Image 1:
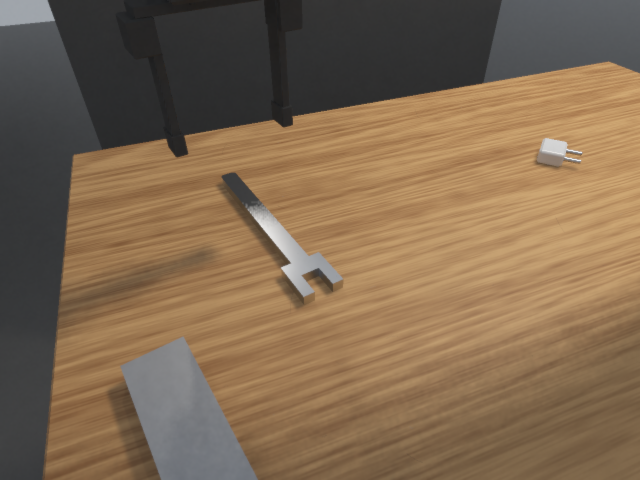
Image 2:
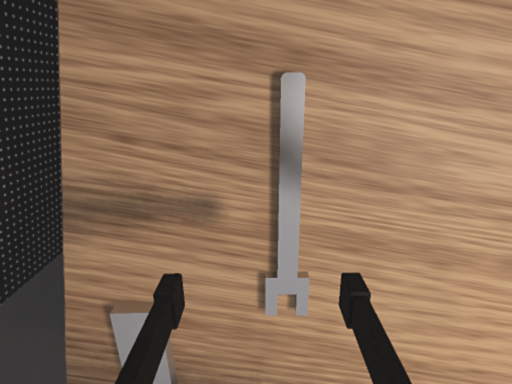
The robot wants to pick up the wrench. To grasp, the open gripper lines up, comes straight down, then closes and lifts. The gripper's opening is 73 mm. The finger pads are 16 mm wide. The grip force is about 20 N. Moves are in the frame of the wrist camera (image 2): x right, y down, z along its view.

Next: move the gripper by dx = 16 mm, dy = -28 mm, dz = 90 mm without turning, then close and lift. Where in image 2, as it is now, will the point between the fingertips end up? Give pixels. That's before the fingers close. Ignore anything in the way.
[280, 215]

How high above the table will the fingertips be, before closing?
6 mm

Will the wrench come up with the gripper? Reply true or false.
true
